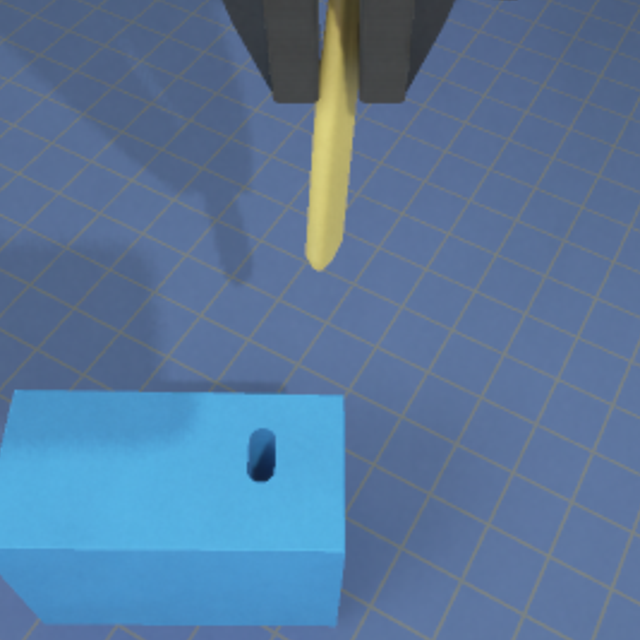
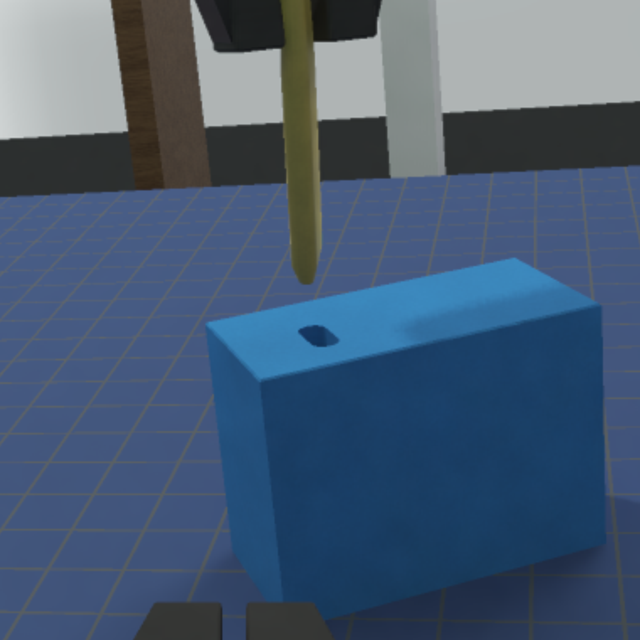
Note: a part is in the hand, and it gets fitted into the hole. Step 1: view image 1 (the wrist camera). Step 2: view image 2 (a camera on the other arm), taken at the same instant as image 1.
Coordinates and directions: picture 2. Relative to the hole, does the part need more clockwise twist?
No.

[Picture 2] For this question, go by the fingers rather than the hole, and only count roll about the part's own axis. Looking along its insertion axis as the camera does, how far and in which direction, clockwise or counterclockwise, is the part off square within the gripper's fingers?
It's 27.2° clockwise off square in the fingers.

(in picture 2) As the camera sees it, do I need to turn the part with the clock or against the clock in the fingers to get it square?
against

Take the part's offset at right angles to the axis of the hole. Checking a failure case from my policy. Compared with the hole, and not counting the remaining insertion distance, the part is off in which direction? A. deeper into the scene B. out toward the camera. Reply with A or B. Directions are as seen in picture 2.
B

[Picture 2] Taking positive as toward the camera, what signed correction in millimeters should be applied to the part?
-33.6 mm

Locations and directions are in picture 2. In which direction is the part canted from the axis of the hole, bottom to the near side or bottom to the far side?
Far side

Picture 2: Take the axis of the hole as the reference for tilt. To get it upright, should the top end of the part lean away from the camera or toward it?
away

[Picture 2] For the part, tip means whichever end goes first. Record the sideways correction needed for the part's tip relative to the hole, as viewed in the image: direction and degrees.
Right, 2.1°

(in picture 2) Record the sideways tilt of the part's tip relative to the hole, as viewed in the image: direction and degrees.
Left, 2.1°
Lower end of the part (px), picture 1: [323, 261]
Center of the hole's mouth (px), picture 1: [261, 454]
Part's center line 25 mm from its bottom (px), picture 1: [332, 152]
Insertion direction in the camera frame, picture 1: [-0.04, 0.56, 0.83]
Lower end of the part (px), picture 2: [308, 273]
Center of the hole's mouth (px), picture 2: [318, 335]
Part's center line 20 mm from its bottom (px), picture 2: [302, 167]
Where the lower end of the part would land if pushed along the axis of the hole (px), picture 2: [320, 407]
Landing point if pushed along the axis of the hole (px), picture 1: [320, 328]

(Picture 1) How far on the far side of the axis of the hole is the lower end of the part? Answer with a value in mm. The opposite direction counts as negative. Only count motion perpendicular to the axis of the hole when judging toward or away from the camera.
31.0
